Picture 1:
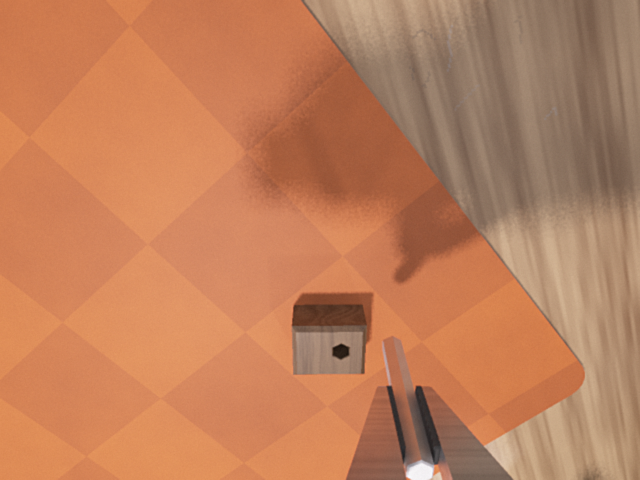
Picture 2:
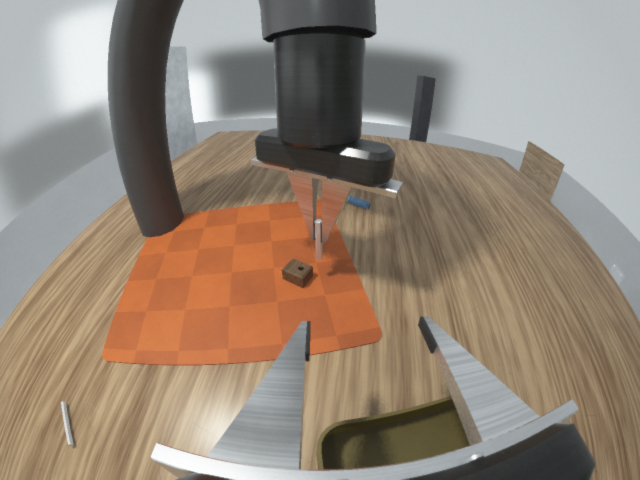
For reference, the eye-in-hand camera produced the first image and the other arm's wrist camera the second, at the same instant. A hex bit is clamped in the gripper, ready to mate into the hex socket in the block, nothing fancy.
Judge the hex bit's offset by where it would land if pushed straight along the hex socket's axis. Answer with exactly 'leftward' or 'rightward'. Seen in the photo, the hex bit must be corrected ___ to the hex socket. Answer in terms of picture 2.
leftward

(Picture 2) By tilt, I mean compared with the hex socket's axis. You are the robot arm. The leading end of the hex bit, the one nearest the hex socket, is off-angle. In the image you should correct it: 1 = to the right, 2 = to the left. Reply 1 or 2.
2

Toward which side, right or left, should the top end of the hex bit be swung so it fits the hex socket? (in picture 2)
right

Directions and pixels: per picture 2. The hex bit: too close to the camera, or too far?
Too far
